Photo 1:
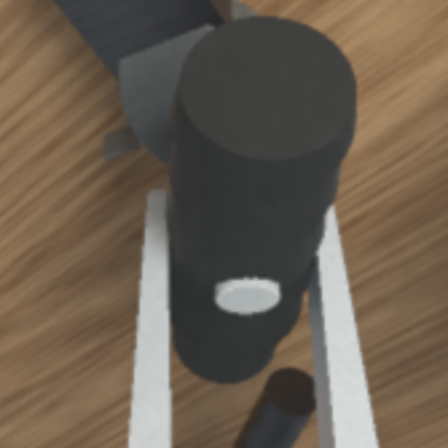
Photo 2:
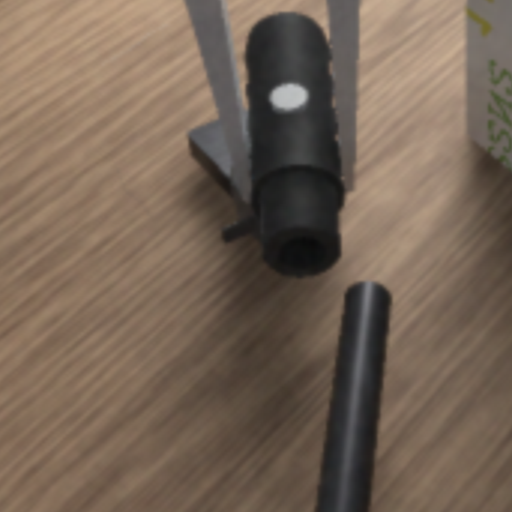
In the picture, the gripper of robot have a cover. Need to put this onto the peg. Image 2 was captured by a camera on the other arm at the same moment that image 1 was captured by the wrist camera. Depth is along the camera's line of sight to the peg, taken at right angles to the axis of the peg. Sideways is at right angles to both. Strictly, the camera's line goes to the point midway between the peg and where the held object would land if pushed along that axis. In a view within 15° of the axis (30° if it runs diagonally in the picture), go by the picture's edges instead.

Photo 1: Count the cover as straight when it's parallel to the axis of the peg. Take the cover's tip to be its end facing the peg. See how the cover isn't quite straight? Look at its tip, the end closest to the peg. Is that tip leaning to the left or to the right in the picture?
Right
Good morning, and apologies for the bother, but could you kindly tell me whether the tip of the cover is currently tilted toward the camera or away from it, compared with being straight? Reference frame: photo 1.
Away
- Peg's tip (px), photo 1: (293, 391)
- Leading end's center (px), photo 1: (224, 335)
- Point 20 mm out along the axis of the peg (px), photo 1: (336, 315)
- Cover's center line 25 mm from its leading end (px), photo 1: (240, 246)
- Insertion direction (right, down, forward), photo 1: [-0.16, 0.57, 0.80]
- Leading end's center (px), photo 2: (302, 253)
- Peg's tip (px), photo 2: (368, 298)
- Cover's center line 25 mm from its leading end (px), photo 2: (294, 151)
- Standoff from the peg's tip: 11.7 mm
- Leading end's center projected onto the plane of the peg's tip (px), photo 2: (294, 300)
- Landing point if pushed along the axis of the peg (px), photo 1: (205, 379)
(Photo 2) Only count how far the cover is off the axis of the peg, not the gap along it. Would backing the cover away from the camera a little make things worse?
Yes
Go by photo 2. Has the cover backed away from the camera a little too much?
Yes
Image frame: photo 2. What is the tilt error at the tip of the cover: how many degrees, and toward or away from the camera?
6° away from the camera
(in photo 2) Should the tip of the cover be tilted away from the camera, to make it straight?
No
